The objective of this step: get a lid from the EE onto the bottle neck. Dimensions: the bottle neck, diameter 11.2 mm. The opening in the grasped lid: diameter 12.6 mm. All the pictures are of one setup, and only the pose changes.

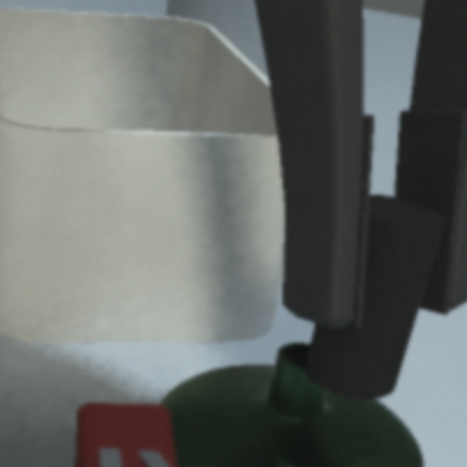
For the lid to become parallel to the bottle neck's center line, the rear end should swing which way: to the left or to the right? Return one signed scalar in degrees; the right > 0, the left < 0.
-0.1
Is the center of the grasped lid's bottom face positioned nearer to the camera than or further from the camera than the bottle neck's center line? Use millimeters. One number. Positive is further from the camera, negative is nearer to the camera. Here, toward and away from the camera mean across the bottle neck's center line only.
-6.7
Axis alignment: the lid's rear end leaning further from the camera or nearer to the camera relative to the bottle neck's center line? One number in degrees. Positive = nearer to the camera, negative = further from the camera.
-5.8
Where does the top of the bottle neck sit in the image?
(306, 356)
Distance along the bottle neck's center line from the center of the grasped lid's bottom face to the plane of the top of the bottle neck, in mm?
1.0 mm

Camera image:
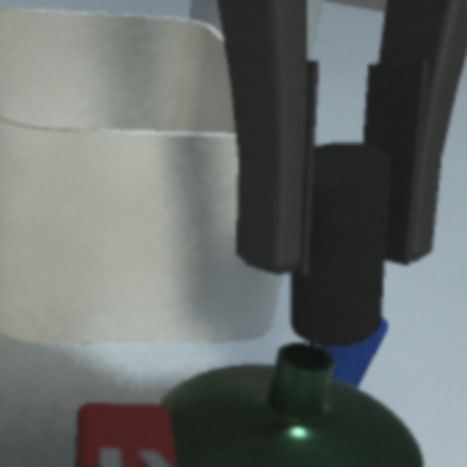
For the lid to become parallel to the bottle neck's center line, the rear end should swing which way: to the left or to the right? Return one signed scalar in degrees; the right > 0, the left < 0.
10.7
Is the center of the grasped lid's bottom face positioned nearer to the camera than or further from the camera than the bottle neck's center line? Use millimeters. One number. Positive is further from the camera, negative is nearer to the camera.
2.9
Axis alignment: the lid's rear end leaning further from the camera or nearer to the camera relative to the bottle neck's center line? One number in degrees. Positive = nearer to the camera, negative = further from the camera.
8.4
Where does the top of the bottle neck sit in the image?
(306, 356)
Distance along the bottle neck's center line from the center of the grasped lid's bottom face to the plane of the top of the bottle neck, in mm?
6.9 mm

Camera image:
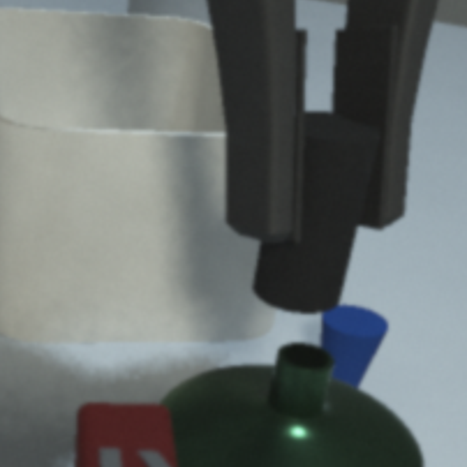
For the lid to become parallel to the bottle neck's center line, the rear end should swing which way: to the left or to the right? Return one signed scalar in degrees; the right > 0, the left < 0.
0.6
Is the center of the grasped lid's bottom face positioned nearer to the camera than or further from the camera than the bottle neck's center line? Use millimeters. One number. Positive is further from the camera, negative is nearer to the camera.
5.0
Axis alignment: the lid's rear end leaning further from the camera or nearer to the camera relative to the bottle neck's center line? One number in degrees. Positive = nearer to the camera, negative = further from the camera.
0.5
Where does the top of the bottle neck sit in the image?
(306, 356)
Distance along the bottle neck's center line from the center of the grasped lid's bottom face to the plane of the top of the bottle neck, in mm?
10.1 mm

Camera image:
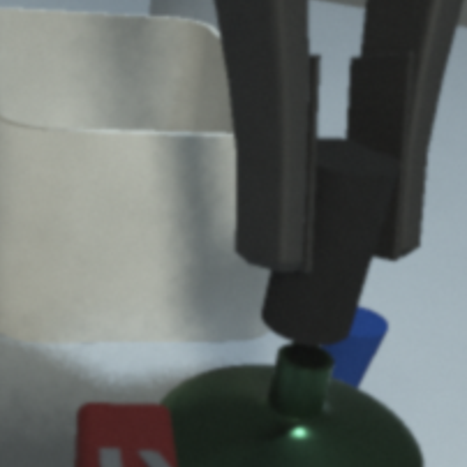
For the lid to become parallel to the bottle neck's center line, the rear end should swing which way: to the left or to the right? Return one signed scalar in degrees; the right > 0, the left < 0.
-1.5
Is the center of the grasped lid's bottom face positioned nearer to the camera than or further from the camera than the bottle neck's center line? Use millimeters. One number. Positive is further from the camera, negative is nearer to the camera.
-1.6
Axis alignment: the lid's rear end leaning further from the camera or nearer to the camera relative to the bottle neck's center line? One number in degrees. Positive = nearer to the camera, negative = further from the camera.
1.9
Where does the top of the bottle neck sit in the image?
(306, 356)
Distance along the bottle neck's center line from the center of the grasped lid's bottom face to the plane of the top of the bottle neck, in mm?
7.8 mm

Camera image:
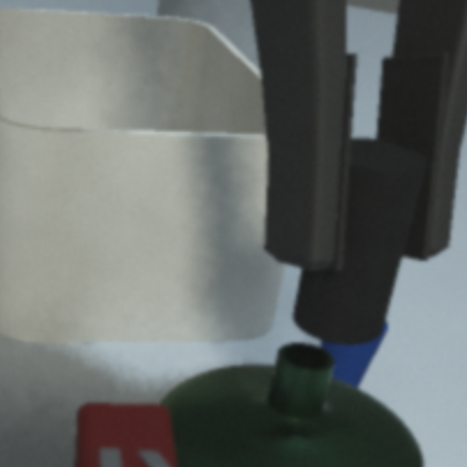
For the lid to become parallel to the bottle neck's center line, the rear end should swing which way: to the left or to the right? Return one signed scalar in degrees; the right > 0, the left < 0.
1.4
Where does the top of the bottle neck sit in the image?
(306, 356)
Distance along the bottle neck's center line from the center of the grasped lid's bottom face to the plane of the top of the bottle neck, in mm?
8.1 mm

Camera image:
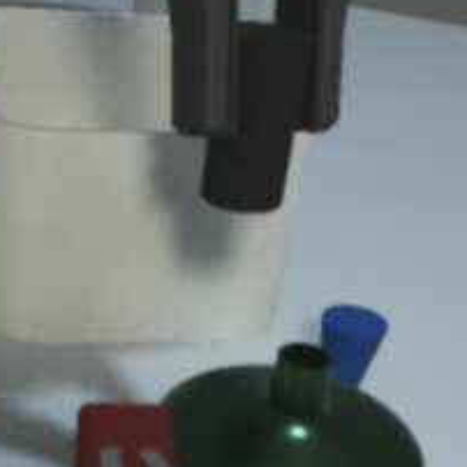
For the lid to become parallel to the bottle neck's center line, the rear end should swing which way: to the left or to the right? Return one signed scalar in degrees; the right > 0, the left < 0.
0.6
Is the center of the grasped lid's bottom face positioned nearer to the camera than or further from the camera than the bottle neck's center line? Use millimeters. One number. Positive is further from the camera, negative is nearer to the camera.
24.6
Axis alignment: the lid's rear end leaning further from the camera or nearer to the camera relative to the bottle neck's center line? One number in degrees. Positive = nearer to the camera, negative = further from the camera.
-0.2
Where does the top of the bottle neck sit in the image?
(306, 356)
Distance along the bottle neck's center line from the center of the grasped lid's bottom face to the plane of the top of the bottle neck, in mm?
19.7 mm

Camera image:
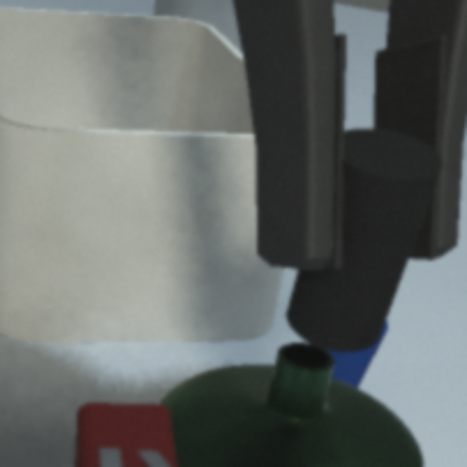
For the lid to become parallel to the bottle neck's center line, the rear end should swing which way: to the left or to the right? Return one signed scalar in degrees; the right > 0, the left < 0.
-2.9
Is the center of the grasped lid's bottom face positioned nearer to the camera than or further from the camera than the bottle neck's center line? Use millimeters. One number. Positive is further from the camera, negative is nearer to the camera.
-10.0
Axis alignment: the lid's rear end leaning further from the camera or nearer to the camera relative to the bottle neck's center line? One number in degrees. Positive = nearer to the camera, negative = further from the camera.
6.9
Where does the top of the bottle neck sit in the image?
(306, 356)
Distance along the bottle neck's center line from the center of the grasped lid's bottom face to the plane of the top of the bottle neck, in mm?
12.8 mm
